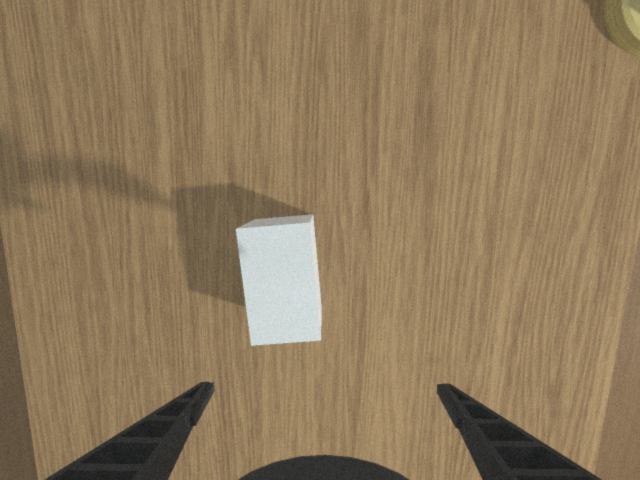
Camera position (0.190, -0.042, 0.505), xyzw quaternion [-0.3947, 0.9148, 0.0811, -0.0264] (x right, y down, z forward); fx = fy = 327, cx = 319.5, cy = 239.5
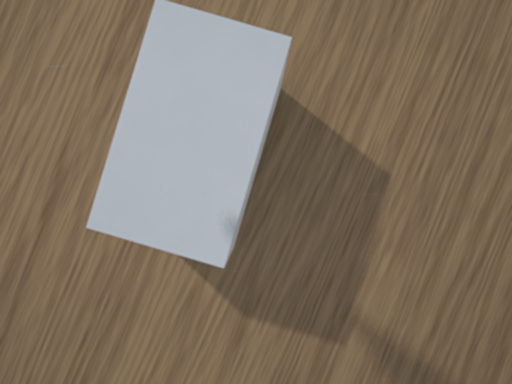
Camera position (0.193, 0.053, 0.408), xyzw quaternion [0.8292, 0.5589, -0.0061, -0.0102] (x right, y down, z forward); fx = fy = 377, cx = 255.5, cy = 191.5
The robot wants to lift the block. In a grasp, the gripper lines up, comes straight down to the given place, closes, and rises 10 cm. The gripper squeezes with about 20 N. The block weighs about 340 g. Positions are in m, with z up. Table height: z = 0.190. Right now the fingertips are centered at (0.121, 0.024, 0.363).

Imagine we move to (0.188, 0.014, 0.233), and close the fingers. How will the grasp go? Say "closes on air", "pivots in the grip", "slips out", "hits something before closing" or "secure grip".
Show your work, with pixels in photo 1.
Open fingertips: (216, 231) and (342, 231)
Their height above the table: 0.043 m
Way in: clear.
The fingers overlap it by 0.025 m from their tips.
Width at the pads: 0.056 m
Once gripped, the pads press on it about 5° from head-on.
Weight: about 340 g
Center of mass: (284, 274), 0.040 m horizontally from the middle of where it's gripped
The pads can hold that.
Answer: secure grip
